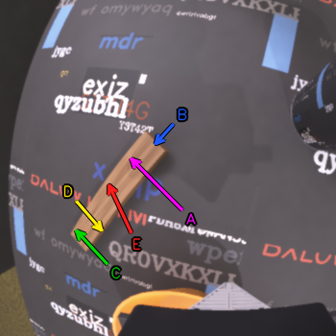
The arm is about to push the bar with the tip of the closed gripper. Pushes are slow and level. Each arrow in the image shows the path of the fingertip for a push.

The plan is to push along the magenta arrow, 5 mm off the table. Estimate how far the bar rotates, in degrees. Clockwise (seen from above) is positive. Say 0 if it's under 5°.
-21
